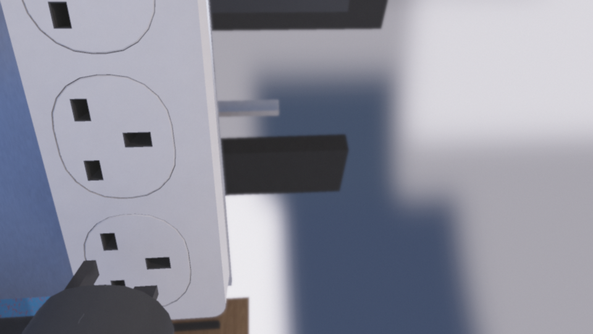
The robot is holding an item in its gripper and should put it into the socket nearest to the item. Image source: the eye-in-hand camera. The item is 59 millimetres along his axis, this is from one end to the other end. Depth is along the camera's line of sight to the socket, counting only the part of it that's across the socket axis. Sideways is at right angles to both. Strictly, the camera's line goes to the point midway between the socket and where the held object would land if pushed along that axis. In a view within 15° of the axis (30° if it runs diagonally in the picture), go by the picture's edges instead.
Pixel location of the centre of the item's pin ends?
[125, 290]
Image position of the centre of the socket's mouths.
[138, 264]
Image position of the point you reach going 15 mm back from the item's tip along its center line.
[111, 321]
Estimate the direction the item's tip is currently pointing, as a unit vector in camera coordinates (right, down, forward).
[-0.08, -0.38, 0.92]
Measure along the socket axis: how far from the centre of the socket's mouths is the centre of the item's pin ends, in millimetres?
15.6 mm
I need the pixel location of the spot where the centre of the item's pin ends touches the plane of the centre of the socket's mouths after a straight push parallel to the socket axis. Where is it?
[138, 264]
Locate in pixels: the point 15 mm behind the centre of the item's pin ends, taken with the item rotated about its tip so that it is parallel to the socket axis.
[111, 321]
